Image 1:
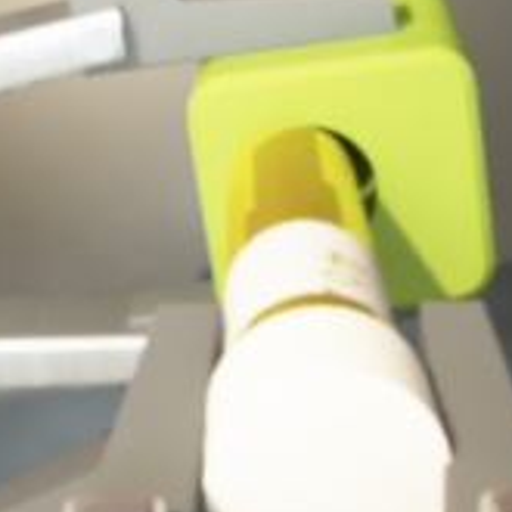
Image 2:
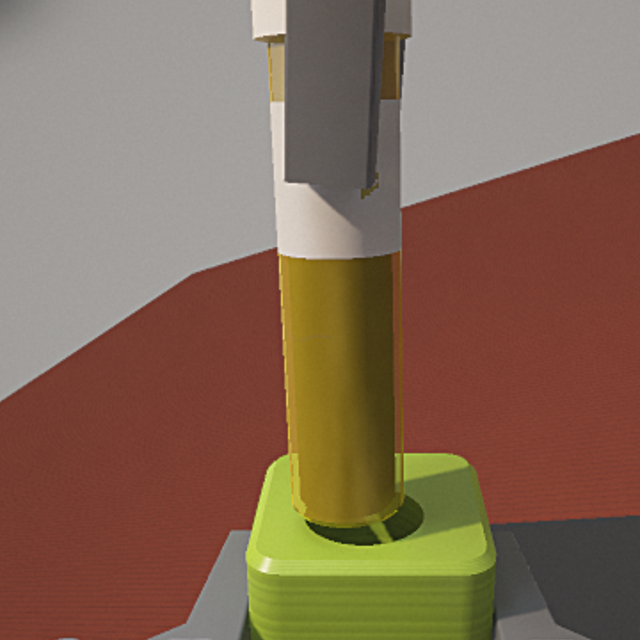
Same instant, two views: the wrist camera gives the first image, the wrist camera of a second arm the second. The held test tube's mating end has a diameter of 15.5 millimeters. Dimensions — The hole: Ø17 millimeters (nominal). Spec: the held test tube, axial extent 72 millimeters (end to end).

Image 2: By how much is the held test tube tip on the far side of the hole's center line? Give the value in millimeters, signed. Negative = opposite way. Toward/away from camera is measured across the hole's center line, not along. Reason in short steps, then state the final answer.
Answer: Image 2: tip at (348, 505), hole at (364, 514)
Image 1: tip at (290, 183), hole at (309, 190)
Let g be the gap along the axis, d the offset away from image 2's camera, and s the offset to the right in image 2
s ≈ -2.2 mm
In image 2 it looks 1.3 mm out along the axis: 0.87 g + 0.49 d = 1.3
In image 1 it looks -2.4 mm across the axis (right is positive): 0.99 d + 0.16 s = -2.4
Solving: g = 2.7 mm, d = -2.1 mm
Answer: -2.1

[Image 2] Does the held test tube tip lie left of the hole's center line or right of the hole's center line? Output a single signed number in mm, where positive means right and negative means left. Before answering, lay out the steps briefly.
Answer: Tip at (348, 505), hole at (364, 514)
Gap along the axis ≈ 2.6 mm
Pushed straight in, it lands at (348, 521)
Its miss has a component of 16.0 px left
Scale that way ≈ 7.11 px/mm
Offset = 16.0 / 7.11 = 2.3 mm
Answer: -2.3

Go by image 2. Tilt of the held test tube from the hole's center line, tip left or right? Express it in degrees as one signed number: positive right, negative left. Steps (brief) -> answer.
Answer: Tip at (348, 505)
30 mm back along its center line: (341, 291)
If it were straight, that would be at (346, 294)
The difference has a component of 5.6 px left
At about 7.86 px/mm, that's 5.6 / 7.86 = 0.7 mm
Its back end leans asin(0.7 / 30) = 1° that way, so its tip points right
Answer: +1

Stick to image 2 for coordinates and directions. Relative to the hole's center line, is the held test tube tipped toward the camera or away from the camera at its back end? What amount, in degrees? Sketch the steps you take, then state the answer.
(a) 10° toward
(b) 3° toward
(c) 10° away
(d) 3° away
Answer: If it were straight, the held test tube would be seen about 62° from end-on
It's seen about 65° from end-on
Its back end leans 65 - 62 = 3° away from the camera, so its tip points toward the camera
Answer: d
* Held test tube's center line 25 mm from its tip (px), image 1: (299, 258)
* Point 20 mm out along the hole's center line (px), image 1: (308, 254)
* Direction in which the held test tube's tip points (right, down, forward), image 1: [-0.08, -0.23, 0.97]
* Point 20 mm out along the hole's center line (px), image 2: (364, 382)
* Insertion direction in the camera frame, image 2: [0.00, 0.93, 0.36]
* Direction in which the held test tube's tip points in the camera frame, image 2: [0.02, 0.95, 0.30]
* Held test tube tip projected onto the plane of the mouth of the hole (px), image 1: (290, 176)

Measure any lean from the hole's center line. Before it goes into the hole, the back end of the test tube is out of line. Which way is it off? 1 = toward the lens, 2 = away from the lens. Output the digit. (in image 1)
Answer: 1

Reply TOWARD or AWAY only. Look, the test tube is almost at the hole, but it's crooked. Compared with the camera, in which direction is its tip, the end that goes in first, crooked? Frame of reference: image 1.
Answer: AWAY

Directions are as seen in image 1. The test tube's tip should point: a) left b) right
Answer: b

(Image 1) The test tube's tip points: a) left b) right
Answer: a
